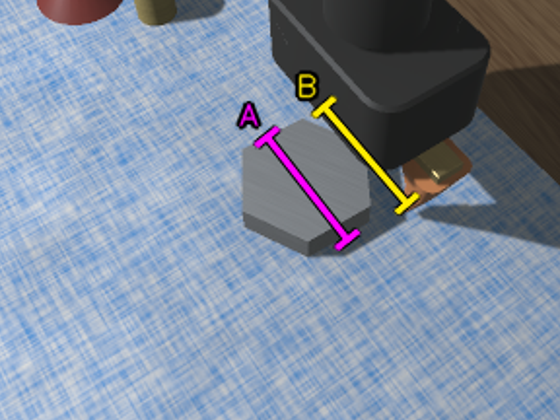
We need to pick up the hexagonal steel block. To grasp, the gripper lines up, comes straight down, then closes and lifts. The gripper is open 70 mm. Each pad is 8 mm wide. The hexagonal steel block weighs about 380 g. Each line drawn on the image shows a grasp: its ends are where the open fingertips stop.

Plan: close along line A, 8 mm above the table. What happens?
It's held firmly, and lifts cleanly.
